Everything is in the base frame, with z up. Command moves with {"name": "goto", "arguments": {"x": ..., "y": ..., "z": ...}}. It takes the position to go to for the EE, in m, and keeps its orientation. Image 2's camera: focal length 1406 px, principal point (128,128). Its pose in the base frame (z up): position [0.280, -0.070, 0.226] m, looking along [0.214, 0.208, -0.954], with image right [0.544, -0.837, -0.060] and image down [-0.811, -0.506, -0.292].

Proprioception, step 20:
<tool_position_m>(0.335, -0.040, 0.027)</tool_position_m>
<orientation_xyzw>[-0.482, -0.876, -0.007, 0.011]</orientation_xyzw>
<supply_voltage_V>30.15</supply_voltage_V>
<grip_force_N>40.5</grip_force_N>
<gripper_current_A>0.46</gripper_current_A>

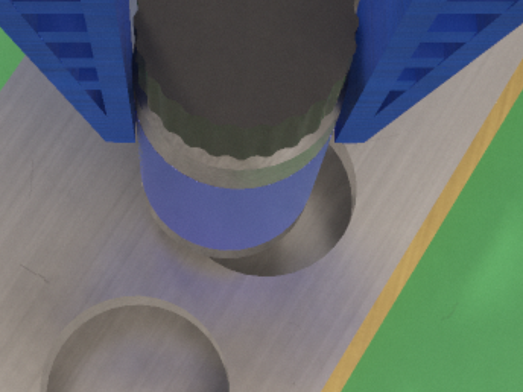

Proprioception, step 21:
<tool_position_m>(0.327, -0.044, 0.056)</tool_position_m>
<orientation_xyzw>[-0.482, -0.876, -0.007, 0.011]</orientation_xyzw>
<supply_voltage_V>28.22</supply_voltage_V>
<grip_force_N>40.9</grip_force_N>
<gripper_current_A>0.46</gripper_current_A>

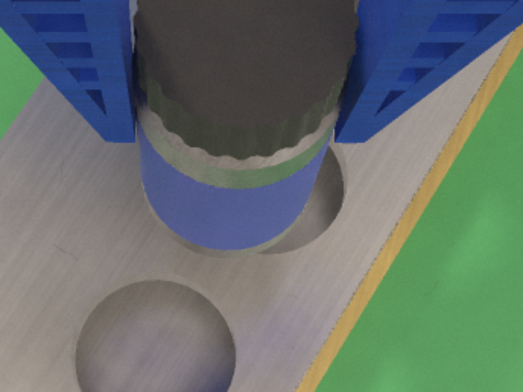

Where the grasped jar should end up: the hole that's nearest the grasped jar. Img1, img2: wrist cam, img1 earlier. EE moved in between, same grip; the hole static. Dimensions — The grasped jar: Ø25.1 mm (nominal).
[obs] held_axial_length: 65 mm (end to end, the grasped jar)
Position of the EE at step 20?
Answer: (0.335, -0.040, 0.027)

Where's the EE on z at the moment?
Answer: 0.056
